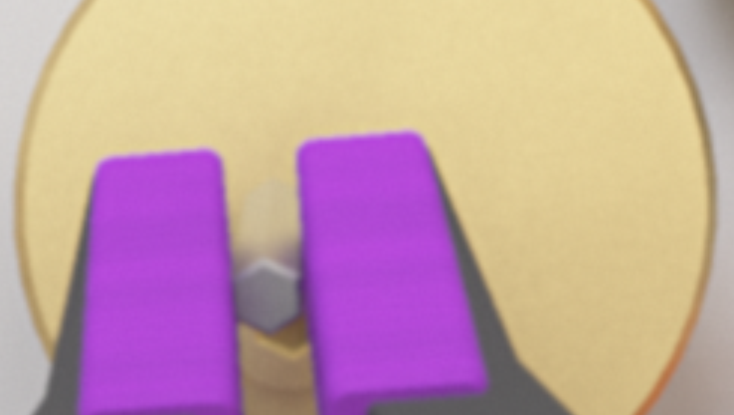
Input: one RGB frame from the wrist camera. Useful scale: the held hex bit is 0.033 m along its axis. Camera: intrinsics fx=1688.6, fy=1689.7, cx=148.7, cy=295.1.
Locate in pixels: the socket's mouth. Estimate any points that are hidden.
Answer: [290, 319]
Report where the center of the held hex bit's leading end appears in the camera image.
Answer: [275, 207]
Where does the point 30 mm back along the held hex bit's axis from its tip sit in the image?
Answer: [267, 289]
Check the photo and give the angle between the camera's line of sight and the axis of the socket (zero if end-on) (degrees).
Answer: 3 degrees
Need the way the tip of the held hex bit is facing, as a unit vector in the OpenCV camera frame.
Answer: [0.09, -0.24, 0.97]
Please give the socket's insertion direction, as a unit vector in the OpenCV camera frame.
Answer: [0.06, -0.03, 1.00]
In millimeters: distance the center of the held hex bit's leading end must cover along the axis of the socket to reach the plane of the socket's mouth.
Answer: Hard to tell from nearly end-on: roughly 0 to 13 mm. A side view would help.
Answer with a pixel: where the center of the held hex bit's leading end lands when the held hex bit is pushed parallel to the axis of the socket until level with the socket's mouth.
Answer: [274, 207]
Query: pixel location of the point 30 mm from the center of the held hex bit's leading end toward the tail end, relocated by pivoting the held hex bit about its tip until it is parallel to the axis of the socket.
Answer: [280, 199]
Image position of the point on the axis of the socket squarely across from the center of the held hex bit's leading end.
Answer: [290, 320]
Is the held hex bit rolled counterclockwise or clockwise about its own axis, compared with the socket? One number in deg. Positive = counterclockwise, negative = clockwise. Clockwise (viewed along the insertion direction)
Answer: 0
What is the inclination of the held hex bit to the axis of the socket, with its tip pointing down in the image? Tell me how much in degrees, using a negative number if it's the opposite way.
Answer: -12
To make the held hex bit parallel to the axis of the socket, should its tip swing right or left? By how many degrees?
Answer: Left, 2 degrees
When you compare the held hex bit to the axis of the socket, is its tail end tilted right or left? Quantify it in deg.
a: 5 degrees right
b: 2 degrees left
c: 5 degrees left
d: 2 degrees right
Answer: b
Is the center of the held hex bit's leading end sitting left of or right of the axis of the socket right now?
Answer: Left
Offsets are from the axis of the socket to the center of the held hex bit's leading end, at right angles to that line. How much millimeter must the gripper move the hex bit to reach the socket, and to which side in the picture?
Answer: 1.3 mm to the right
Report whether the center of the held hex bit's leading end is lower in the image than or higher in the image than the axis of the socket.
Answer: Higher
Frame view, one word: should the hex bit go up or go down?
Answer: down
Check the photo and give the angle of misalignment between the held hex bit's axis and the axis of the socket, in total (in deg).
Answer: 12 degrees
